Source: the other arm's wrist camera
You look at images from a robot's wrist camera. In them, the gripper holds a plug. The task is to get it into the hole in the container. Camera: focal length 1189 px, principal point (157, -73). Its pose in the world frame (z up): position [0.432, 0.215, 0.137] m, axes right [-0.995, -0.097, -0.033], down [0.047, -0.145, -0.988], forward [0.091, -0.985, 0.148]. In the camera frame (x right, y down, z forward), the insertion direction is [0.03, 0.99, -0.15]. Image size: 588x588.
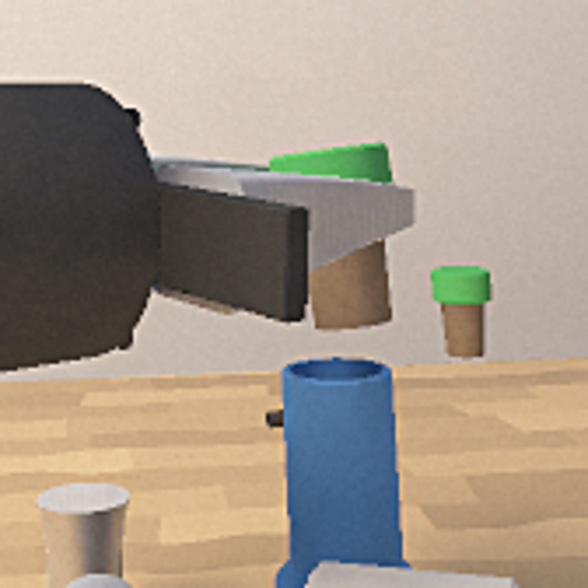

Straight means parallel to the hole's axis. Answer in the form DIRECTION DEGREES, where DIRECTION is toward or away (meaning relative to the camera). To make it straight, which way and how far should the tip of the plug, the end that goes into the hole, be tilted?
away 3
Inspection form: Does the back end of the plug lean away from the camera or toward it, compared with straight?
The back end leans 3° away from the camera.
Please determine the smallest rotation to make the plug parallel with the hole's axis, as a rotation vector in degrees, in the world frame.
[-4, -6, 0]
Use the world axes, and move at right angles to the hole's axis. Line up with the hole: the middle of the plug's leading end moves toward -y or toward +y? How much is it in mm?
Hard to tell from this view: probably between 3 mm -y and 13 mm +y. I'd look again from closer, or from another side.
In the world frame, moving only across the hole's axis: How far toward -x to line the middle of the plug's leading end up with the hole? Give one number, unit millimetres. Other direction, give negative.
-5
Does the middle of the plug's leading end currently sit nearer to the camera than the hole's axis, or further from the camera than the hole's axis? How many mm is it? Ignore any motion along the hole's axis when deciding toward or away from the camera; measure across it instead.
Can't tell exactly from this view: probably between 2 mm nearer and 15 mm further. A closer look or another angle would help.
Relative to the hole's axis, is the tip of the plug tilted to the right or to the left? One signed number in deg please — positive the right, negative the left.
6
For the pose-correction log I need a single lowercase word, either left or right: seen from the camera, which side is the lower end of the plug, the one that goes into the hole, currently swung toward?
right
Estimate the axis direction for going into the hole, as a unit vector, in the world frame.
[0.00, 0.00, -1.00]
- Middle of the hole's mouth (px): (336, 369)
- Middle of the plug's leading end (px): (353, 323)
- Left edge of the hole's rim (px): (289, 369)
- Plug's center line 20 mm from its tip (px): (341, 243)
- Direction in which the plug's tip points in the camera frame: [0.13, 0.97, -0.22]
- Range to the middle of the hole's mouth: 32.1 cm
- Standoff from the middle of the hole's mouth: 10 mm
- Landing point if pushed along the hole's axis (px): (356, 364)
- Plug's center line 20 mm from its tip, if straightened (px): (349, 243)
